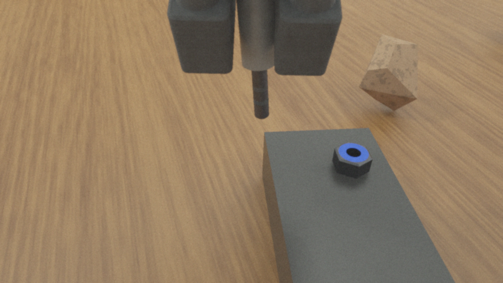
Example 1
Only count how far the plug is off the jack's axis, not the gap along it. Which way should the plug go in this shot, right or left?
It should go right.
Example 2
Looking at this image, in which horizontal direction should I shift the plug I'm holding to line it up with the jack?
To the right.
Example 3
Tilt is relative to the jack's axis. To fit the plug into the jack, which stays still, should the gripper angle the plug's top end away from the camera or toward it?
Angle the top end 2 degrees away from the camera.
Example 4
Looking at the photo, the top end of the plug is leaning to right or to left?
left
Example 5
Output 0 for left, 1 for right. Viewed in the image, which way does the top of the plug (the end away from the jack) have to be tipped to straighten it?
1
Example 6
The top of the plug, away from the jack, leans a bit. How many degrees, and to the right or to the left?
4° to the left
